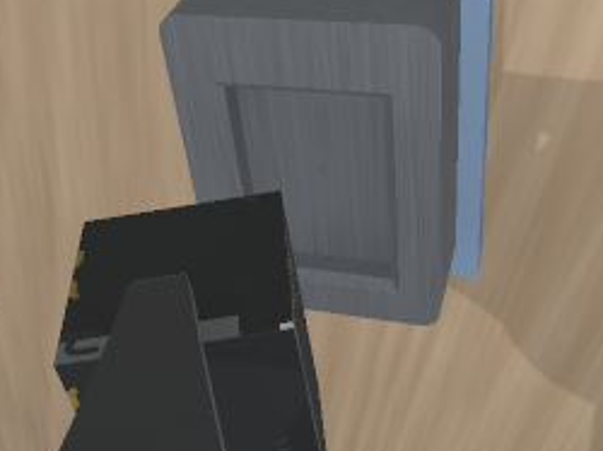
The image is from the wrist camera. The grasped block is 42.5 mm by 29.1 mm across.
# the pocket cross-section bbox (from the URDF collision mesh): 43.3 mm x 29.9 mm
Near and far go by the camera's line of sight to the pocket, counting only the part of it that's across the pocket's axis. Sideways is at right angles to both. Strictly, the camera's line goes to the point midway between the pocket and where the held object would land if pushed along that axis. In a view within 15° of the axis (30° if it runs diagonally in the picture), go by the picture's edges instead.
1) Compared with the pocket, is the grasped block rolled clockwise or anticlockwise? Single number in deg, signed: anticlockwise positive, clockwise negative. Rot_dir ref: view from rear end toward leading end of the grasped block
3

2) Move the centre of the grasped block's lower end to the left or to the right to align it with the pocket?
right

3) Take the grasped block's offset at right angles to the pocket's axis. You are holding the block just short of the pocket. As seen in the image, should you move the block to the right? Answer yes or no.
Yes

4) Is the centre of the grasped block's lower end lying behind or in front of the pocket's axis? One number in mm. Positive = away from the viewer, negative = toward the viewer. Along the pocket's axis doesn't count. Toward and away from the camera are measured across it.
-0.7

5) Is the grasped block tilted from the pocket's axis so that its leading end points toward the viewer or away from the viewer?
away

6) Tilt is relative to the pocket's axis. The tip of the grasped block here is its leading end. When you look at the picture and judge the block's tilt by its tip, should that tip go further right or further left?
The tip should go further right.

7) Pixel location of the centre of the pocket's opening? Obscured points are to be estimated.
[309, 194]

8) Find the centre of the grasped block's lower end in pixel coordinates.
[212, 310]

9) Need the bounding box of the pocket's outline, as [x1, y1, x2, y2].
[220, 91, 389, 285]

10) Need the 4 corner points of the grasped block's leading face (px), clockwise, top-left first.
[84, 221], [280, 189], [318, 384], [155, 409]

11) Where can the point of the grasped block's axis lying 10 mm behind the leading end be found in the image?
[211, 355]

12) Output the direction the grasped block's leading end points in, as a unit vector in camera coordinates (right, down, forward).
[-0.08, -0.60, 0.79]

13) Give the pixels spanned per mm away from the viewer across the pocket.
3.9

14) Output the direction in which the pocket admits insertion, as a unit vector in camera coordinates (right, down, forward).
[0.28, -0.63, 0.73]

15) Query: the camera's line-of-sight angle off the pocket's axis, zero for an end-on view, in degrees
42

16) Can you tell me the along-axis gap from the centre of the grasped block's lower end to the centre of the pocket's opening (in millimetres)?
36.5

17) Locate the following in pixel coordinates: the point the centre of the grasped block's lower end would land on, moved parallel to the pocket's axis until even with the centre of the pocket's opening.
[280, 177]

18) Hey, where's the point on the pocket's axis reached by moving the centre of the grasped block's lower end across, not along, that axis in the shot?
[247, 330]

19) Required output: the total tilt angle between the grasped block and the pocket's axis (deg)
21
